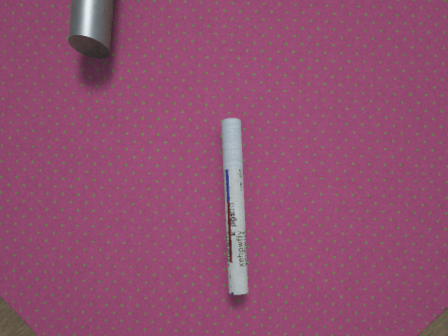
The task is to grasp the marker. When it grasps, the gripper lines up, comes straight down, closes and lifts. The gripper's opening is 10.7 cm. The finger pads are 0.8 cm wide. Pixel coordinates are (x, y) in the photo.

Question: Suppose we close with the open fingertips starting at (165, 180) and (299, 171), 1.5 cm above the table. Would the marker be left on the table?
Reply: Yes.
